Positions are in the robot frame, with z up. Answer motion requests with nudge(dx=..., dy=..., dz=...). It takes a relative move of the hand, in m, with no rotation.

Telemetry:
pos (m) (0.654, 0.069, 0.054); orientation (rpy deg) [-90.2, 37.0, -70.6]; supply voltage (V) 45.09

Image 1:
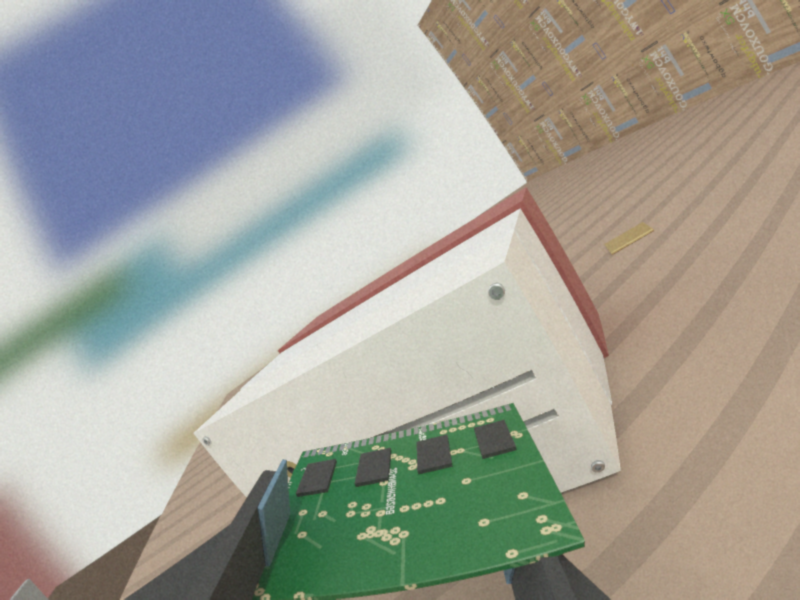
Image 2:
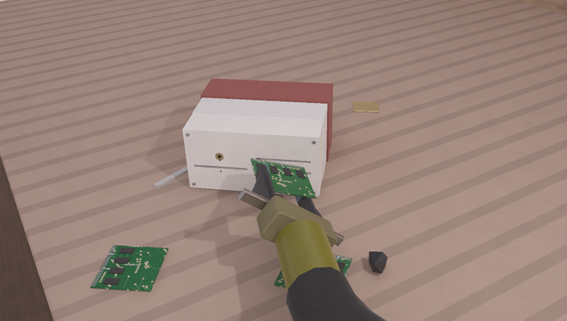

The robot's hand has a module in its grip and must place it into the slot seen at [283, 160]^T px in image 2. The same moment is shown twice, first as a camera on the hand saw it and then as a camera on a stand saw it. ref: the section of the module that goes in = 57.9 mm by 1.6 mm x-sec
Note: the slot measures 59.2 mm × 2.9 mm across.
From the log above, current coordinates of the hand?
(0.654, 0.069, 0.054)

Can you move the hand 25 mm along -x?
nudge(dx=-0.025, dy=0.000, dz=0.000)
